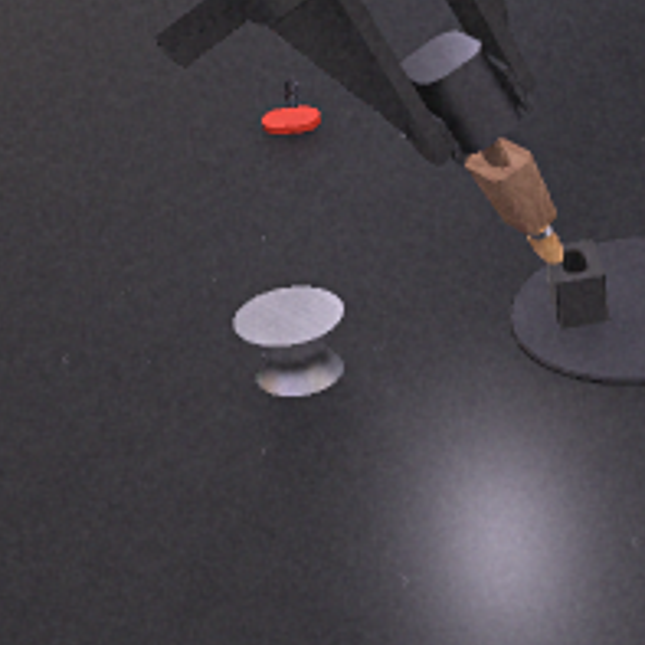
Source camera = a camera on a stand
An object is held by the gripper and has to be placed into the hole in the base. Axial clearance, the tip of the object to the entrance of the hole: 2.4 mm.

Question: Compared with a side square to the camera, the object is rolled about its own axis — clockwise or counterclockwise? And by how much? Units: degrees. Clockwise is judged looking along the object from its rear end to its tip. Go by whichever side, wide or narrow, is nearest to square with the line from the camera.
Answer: Unclear from this view: somewhere between 6° counterclockwise and 42° counterclockwise. A closer look or another angle would help.
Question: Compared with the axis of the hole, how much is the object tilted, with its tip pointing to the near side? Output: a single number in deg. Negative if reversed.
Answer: 0
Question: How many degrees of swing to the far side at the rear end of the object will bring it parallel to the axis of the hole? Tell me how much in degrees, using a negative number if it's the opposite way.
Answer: 0
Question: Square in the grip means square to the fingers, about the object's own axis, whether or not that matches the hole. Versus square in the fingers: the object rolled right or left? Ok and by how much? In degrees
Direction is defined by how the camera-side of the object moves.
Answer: Can't tell exactly from this view: probably between 32° left and 4° right. A closer look or another angle would help.
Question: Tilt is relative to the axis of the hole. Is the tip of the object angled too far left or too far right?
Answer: Too far right
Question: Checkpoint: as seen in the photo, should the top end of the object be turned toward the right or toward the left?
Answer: right
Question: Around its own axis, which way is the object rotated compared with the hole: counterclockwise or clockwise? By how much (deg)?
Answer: Can't tell exactly from this view: probably between 16° counterclockwise and 53° counterclockwise. I'd look again from closer, or from another side.
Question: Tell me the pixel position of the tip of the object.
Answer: (553, 256)
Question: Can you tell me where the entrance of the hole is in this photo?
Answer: (573, 261)
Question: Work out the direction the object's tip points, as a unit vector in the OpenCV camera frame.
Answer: [0.35, 0.71, 0.61]
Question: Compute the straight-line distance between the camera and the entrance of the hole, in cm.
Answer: 68.6 cm
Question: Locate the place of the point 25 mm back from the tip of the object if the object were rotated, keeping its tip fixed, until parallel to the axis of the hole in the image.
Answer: (543, 183)
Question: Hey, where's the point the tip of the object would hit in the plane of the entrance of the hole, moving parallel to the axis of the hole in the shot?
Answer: (553, 263)
